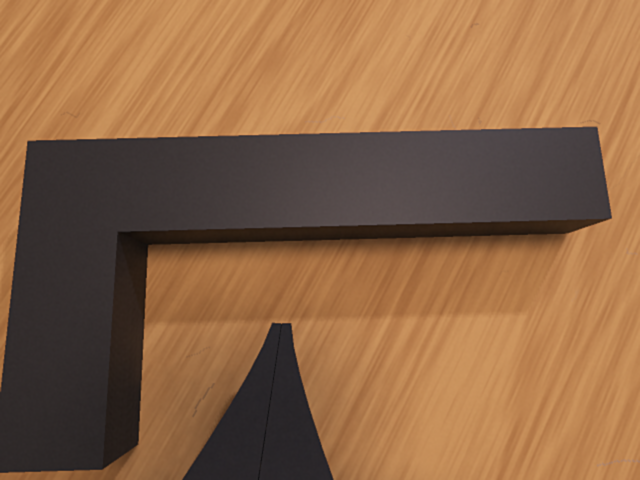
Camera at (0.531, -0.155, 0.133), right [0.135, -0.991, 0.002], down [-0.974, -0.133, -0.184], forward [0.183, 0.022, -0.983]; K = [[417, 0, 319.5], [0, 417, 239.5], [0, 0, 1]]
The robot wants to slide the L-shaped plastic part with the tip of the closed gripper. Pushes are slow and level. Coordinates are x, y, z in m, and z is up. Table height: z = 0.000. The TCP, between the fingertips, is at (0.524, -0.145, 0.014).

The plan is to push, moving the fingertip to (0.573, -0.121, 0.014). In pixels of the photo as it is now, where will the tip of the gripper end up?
(228, 161)

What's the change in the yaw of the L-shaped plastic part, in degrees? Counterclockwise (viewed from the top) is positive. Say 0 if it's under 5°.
0

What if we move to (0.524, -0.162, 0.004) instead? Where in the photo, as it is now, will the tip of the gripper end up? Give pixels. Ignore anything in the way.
(341, 343)

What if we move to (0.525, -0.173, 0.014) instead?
(382, 347)

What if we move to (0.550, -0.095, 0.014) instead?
(126, 224)
